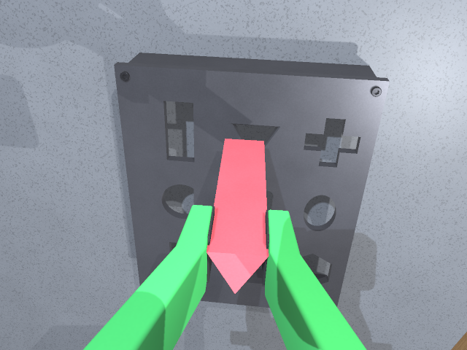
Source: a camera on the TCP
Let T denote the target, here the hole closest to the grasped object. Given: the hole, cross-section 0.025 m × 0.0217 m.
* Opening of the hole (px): (254, 138)
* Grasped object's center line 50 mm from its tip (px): (240, 201)
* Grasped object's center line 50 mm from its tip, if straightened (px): (234, 204)
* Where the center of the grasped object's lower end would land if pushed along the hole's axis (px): (246, 137)
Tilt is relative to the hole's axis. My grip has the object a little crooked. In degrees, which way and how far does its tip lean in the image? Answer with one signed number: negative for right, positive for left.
3°
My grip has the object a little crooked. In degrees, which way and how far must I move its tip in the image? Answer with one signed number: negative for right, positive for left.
-3°
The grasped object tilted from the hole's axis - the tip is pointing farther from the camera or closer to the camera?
Farther
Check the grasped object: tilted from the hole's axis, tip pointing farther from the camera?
Yes
